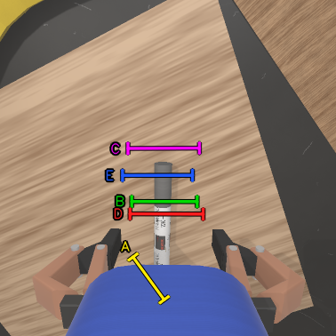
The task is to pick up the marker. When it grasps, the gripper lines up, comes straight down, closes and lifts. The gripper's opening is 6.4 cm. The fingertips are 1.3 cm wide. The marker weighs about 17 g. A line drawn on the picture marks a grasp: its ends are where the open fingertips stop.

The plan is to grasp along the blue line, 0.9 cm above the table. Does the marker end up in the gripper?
Yes.
